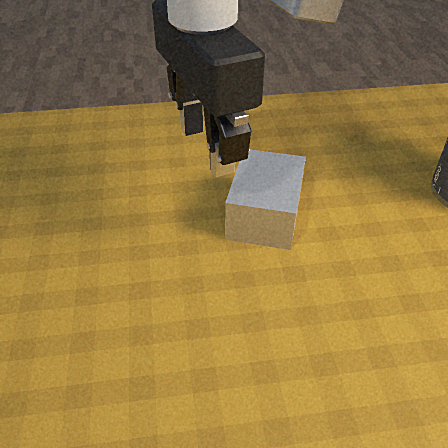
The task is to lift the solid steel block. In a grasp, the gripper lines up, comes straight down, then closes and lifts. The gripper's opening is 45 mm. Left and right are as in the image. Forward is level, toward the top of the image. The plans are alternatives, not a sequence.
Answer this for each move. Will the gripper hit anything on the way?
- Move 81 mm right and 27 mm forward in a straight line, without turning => No.
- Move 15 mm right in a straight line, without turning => No.
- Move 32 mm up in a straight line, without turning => No.
